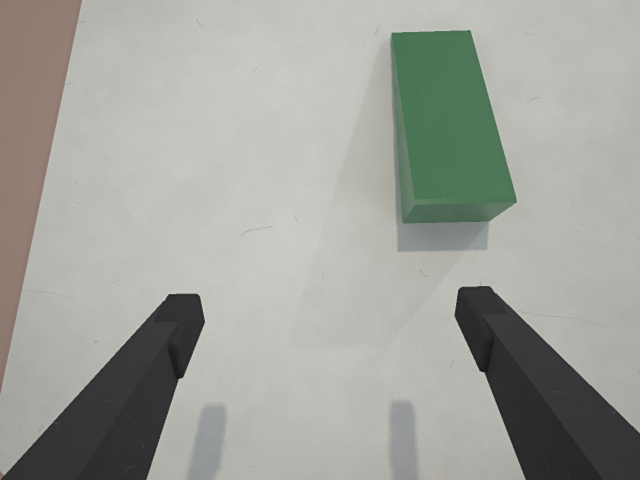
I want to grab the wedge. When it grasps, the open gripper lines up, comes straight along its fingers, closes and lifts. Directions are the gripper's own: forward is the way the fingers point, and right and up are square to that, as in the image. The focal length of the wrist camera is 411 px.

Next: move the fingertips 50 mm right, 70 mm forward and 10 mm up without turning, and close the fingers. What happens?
It's held firmly, and lifts cleanly.

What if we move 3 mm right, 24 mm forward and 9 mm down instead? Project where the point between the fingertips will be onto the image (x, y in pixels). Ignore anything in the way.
(337, 280)

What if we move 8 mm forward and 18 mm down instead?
(329, 342)

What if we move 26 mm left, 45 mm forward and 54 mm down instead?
(264, 350)

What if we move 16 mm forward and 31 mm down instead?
(330, 354)

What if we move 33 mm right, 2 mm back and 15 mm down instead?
(458, 354)
